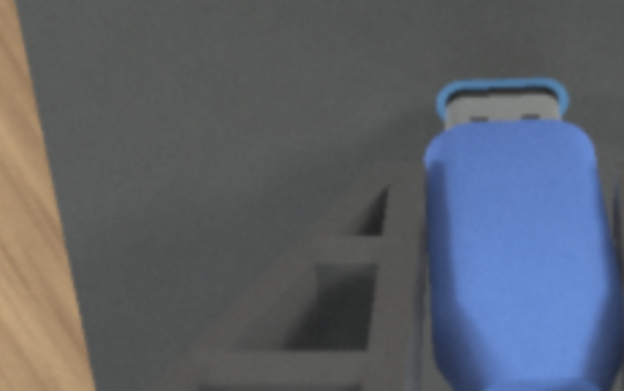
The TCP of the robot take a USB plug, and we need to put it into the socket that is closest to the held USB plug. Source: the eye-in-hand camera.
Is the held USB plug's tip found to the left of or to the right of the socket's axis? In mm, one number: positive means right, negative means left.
-0.1
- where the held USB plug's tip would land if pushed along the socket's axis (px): [501, 90]
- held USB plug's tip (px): [502, 109]
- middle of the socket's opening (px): [502, 102]
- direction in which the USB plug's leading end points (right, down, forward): [-0.08, -0.50, 0.86]

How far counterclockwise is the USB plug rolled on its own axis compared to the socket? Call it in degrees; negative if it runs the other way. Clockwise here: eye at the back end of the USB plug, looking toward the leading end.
-1
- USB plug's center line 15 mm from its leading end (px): [517, 235]

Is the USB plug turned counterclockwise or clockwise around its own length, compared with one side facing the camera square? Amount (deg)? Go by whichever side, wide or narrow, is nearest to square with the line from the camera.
clockwise, 6 degrees
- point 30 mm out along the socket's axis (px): [517, 381]

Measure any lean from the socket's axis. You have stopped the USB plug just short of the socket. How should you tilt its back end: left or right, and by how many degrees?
Left, 2°

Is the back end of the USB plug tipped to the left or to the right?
right

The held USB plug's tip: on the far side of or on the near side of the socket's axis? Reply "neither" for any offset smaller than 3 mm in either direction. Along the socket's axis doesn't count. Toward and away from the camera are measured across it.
neither
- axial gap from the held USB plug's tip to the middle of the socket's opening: 2.5 mm
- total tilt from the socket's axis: 2 degrees
